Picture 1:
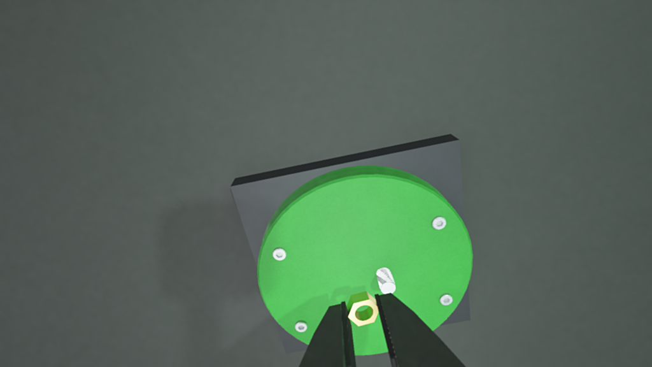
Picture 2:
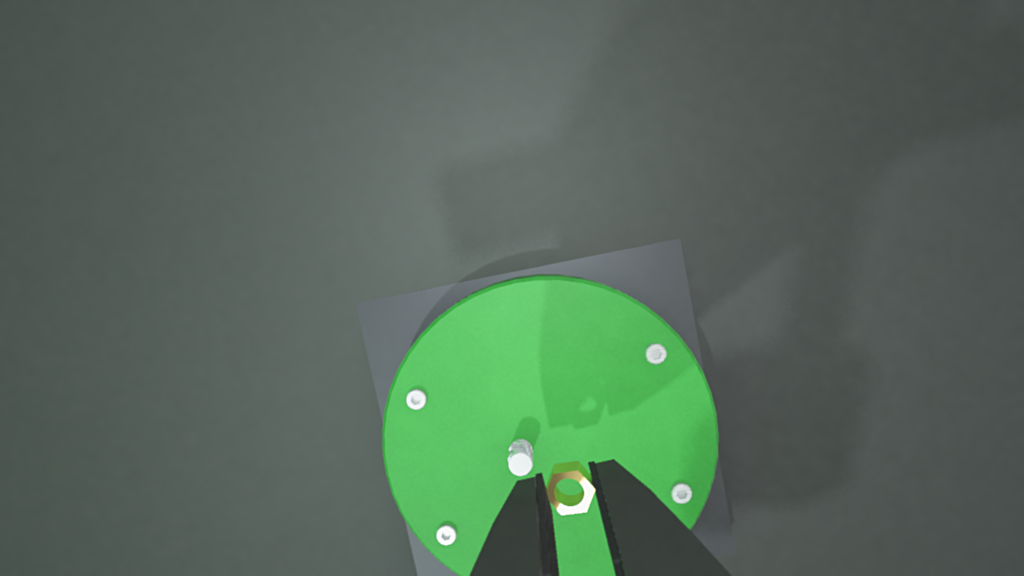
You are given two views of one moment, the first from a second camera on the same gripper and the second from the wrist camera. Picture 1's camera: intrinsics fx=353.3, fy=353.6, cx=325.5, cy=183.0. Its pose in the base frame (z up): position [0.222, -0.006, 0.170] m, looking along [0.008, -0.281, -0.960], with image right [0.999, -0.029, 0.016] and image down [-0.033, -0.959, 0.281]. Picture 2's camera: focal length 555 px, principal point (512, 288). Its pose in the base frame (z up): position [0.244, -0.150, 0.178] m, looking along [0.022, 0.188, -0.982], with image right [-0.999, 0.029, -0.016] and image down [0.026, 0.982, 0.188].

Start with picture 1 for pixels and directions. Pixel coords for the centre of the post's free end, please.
(388, 288)

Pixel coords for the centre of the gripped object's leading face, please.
(360, 303)

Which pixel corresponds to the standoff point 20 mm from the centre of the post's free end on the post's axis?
(400, 328)

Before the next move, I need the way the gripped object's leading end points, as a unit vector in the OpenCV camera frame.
[-0.13, -0.32, 0.94]

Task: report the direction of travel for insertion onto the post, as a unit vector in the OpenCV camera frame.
[-0.04, -0.37, 0.93]

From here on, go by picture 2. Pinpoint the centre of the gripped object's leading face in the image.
(570, 481)

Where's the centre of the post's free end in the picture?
(520, 464)

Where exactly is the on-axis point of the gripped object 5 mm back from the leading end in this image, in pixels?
(569, 492)

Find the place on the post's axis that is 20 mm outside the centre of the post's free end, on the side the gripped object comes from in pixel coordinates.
(518, 503)

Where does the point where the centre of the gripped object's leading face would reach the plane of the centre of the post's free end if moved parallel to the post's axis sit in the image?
(568, 466)

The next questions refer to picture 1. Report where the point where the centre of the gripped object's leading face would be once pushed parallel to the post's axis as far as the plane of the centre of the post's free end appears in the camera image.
(357, 288)

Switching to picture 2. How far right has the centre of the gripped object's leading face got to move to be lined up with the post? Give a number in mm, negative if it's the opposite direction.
-11.5

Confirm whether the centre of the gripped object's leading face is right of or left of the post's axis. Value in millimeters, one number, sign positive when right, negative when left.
11.5

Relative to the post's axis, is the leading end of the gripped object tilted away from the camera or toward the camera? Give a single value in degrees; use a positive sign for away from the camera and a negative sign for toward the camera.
-3

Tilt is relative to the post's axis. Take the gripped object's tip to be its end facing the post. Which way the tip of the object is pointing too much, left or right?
It points too much to the right.

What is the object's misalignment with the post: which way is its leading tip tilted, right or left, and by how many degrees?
Right, 6 degrees

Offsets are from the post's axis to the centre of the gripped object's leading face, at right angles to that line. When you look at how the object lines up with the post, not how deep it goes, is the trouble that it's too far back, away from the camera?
Yes

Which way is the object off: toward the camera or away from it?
Away from the camera, 1.0 mm.
